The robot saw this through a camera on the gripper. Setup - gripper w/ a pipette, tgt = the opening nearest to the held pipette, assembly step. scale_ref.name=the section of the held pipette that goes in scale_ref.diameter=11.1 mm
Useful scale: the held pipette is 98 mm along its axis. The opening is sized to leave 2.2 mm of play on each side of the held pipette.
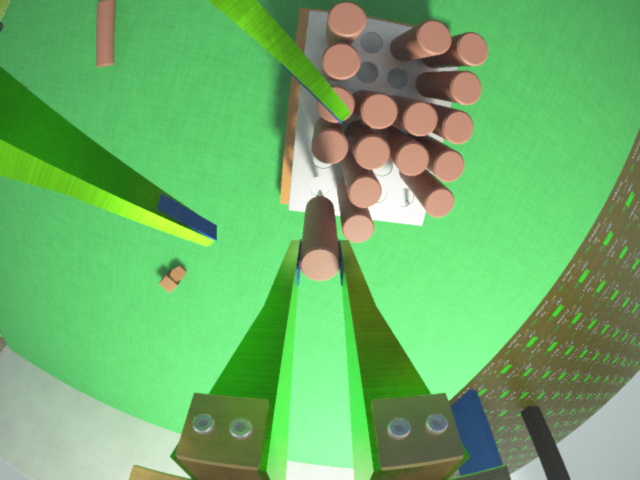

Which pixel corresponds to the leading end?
x=319, y=190
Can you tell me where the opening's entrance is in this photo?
x=319, y=186
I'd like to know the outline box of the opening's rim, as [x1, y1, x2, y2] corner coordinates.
[309, 176, 330, 196]
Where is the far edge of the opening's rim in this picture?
x=319, y=196
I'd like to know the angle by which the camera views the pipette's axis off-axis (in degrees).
20 degrees
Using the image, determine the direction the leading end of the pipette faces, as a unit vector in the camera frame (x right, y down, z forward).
[0.00, -0.48, 0.88]
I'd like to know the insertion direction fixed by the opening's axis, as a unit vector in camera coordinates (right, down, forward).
[0.00, -0.48, 0.88]
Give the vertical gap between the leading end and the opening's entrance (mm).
2.7 mm
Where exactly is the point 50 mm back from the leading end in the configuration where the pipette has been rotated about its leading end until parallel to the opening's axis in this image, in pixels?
x=319, y=219
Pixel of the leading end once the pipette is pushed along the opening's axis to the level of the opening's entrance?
x=320, y=189
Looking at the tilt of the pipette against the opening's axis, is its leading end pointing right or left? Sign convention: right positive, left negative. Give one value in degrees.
0
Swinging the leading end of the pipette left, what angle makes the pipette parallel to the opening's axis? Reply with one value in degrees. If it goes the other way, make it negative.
0
